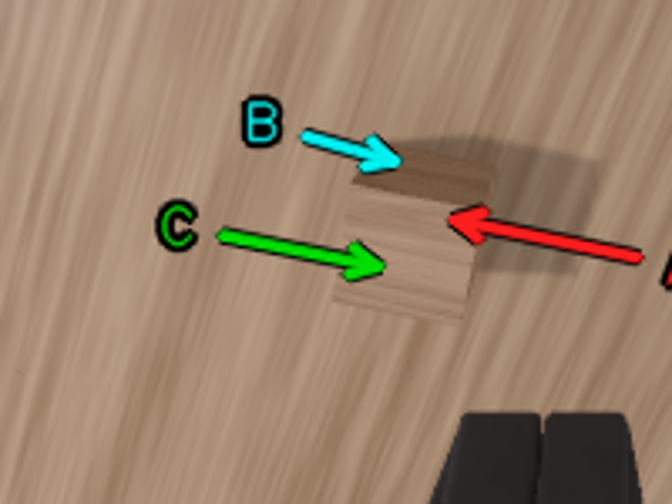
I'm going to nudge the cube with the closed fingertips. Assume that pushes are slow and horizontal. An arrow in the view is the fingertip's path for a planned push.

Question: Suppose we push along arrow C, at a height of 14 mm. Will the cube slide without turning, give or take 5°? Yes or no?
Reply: No

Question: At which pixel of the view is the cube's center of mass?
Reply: [417, 231]
